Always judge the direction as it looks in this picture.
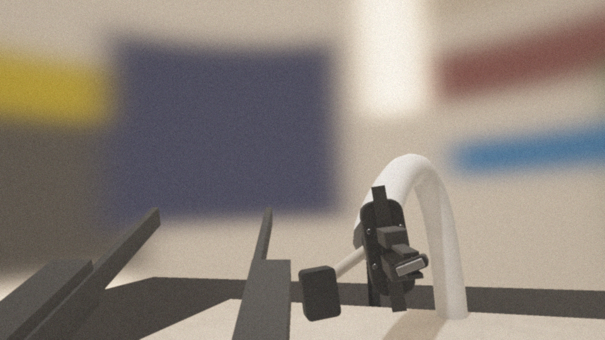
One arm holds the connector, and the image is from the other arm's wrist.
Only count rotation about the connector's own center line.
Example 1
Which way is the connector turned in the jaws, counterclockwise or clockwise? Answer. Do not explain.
Counterclockwise
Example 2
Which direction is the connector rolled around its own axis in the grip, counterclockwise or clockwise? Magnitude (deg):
Counterclockwise, 16°
